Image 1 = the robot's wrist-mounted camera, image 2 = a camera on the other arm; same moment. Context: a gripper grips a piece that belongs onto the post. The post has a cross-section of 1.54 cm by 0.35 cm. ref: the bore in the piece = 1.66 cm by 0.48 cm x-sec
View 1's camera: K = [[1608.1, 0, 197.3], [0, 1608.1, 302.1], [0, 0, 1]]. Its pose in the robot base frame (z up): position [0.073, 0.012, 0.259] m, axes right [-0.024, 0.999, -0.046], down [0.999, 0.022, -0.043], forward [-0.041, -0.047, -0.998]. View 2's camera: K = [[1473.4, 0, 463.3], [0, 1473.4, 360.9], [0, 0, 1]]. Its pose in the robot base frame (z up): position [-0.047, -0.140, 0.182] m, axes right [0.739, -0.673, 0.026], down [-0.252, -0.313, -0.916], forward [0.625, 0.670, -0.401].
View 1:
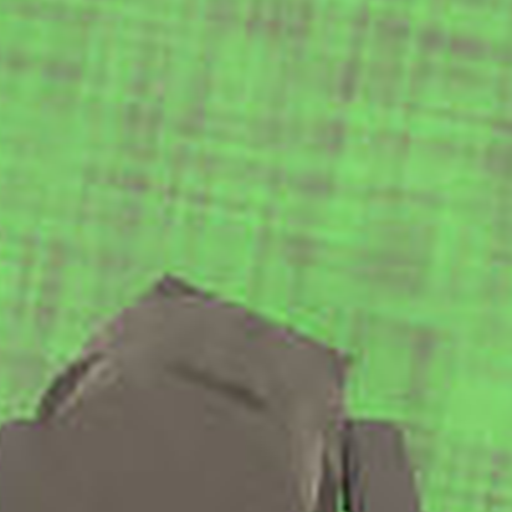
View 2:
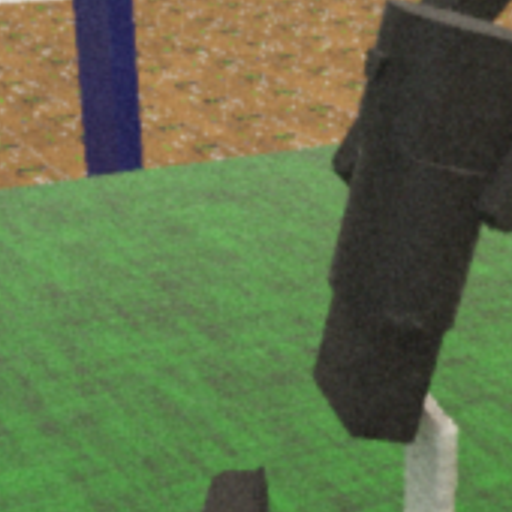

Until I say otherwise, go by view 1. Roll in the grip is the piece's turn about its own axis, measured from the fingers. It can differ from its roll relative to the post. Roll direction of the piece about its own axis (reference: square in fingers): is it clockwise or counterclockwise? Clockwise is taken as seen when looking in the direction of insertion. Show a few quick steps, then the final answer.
Across its leading end, its midline runs from [145, 312] to [333, 397]
Square in the fingers, that would run from [137, 351] to [342, 357]
So it's rolled about 23° clockwise
Answer: Clockwise
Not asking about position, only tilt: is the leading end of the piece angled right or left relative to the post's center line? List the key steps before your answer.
Leading end at [239, 354]
30 mm back along its center line: [200, 435]
If it were straight, that would be at [232, 351]
The difference has a component of 31.6 px left
At about 11.62 px/mm, that's 31.6 / 11.62 = 2.7 mm
Its rear end leans asin(2.7 / 30) = 5° that way, so its leading end points right
Answer: Right
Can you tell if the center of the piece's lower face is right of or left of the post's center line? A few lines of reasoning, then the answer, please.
Leading end at [239, 354], post at [209, 456]
Gap along the axis ≈ 1.5 mm
Pushed straight on, it lands at [239, 354]
Its miss has a component of 30.0 px right
Scale that way ≈ 9.5 px/mm
Offset = 30.0 / 9.5 = 3.2 mm
Answer: Right
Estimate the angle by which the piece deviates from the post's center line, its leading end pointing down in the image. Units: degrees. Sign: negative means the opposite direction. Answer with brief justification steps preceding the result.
Leading end at [239, 354]
30 mm back along its center line: [200, 435]
If it were straight, that would be at [232, 351]
The difference has a component of 84.2 px down in the image
At about 11.64 px/mm, that's 84.2 / 11.64 = 7.2 mm
Its rear end leans asin(7.2 / 30) = 14° that way, so its leading end points up in the image
Answer: -14
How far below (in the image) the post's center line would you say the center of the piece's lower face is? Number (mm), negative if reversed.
-10.7
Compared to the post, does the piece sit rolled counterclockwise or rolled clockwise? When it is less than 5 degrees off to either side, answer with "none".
none
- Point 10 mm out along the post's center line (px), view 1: [205, 461]
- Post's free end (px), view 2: [430, 406]
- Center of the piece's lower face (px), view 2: [360, 410]
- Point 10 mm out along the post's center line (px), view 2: [432, 343]
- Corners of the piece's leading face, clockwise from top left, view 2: [310, 377], [371, 385], [415, 445], [348, 438]
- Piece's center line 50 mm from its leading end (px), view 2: [452, 67]
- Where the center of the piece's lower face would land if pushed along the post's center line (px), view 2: [360, 419]
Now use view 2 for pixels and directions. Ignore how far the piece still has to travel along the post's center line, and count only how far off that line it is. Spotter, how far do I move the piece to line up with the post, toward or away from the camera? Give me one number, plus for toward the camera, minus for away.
-4.7 mm
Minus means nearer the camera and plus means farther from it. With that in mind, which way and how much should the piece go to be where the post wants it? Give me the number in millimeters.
+4.7 mm
